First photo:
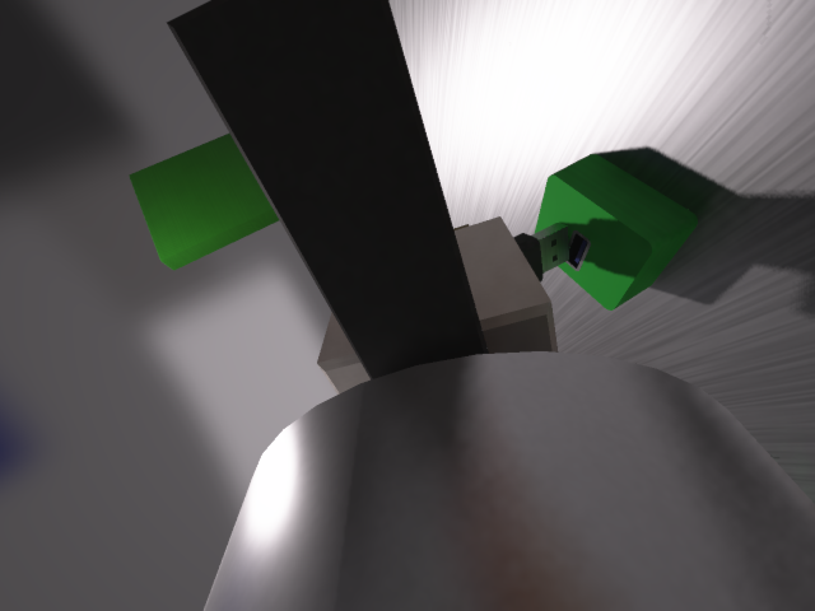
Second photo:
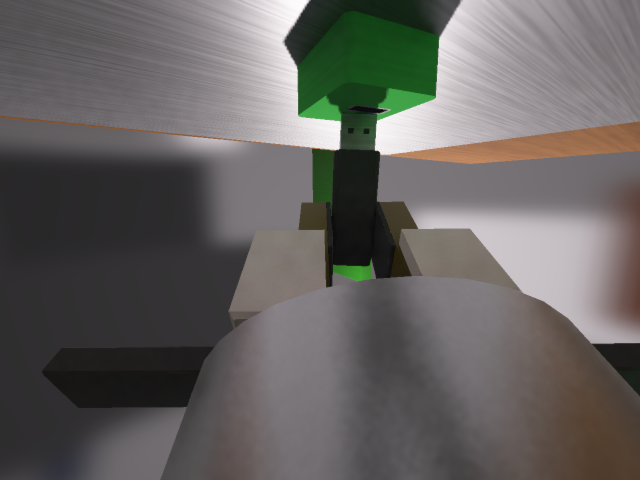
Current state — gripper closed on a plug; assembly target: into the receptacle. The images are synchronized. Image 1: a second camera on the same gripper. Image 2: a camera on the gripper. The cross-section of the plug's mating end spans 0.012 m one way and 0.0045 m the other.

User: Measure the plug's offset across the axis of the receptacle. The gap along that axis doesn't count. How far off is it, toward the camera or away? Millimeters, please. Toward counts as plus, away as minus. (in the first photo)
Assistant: -1.9 mm
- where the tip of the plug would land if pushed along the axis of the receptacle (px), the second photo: x=358, y=113
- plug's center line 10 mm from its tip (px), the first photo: x=538, y=254
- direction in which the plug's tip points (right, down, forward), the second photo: [0.03, -0.98, -0.19]
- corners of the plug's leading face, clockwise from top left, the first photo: x=557, y=221, x=568, y=225, x=570, y=259, x=559, y=255
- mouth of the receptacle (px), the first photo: x=576, y=251
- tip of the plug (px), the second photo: x=358, y=114
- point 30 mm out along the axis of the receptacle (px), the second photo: x=366, y=202
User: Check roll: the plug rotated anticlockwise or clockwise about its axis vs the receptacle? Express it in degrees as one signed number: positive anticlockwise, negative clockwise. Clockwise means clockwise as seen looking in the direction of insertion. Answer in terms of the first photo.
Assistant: 25
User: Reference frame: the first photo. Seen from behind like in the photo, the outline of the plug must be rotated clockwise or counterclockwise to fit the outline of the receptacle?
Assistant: clockwise
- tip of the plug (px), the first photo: x=563, y=241
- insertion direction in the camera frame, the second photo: [-0.01, -0.98, -0.18]
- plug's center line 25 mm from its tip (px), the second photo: x=354, y=188
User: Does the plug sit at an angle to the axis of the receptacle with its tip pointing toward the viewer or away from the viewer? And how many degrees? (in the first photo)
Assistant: 1 degree away
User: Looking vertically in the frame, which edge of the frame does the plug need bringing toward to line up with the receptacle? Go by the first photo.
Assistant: The bottom edge
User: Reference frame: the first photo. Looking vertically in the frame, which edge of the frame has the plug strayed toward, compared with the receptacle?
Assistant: The top edge
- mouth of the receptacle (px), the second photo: x=368, y=109
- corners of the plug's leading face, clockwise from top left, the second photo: x=341, y=112, x=377, y=113, x=375, y=117, x=340, y=115
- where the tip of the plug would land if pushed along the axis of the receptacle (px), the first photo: x=564, y=240
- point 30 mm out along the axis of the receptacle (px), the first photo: x=496, y=297
